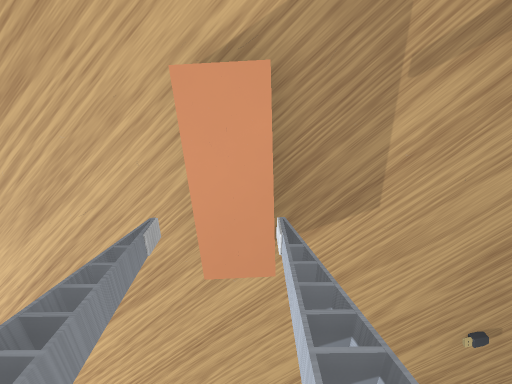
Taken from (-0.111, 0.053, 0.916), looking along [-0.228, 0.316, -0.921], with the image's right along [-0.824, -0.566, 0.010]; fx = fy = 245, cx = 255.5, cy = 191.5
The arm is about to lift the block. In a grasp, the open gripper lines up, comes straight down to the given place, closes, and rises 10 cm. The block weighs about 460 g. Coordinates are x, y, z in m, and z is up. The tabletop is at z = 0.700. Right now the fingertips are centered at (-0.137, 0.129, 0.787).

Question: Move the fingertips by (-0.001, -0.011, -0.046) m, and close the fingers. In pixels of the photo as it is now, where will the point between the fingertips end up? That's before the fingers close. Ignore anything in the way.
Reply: (234, 186)

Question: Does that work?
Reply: Yes

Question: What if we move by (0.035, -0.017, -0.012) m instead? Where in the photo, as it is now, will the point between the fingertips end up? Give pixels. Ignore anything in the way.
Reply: (184, 167)

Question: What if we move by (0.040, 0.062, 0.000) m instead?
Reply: (115, 265)

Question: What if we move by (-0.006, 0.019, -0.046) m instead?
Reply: (220, 218)

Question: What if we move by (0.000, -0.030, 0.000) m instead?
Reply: (245, 189)

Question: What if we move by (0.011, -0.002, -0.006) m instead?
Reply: (205, 211)

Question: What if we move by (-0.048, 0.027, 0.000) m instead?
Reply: (258, 289)

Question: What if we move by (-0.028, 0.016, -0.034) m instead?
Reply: (244, 236)

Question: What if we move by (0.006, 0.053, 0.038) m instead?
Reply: (147, 329)
